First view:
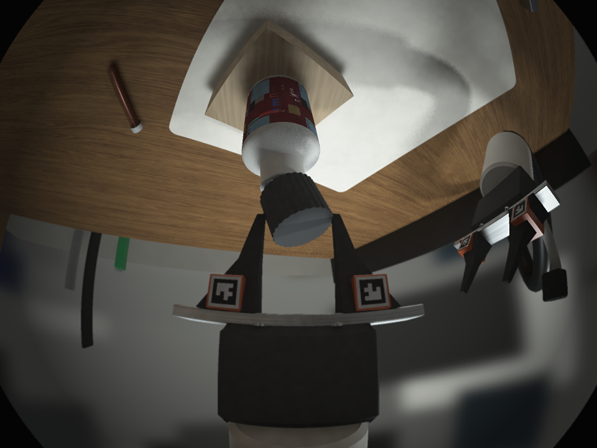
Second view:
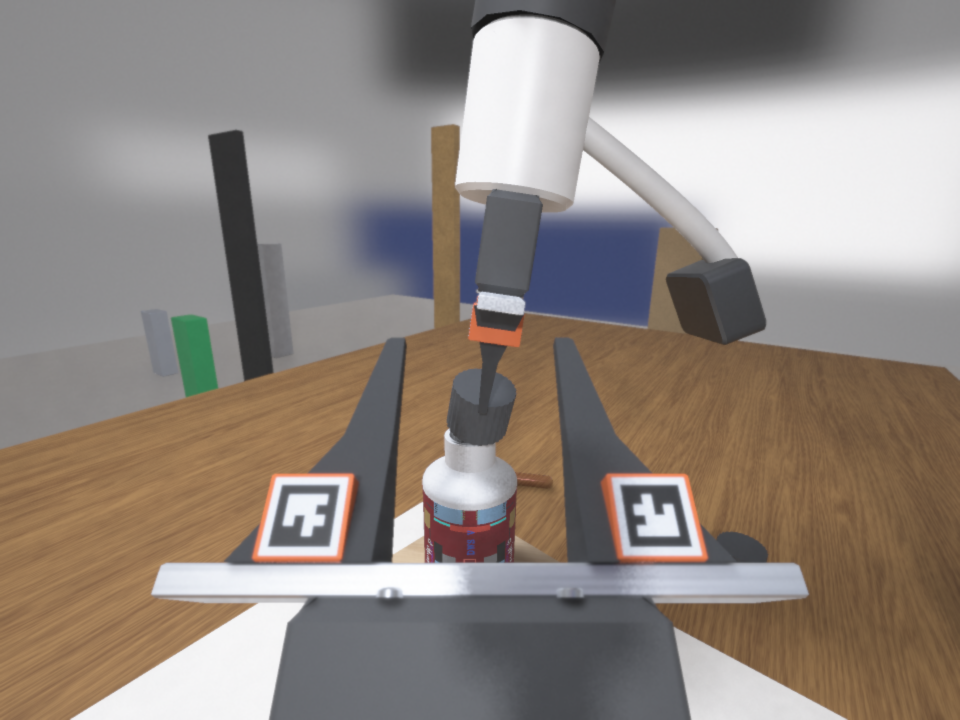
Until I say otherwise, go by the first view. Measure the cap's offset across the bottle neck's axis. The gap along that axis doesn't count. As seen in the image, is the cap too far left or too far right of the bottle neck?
Too far right

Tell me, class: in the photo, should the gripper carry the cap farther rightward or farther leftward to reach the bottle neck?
It should carry it farther leftward.

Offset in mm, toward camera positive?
4.0 mm

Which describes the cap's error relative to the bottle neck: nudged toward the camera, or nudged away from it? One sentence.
It's nudged toward the camera.

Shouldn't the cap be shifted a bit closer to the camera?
No

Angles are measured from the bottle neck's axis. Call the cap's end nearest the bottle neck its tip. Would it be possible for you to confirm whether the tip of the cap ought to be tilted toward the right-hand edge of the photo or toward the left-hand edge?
It ought to be tilted toward the right-hand edge.

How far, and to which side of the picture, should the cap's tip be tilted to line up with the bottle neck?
15.0° to the right

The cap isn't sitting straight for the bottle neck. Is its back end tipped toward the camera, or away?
Toward

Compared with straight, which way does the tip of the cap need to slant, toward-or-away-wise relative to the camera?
Toward the camera
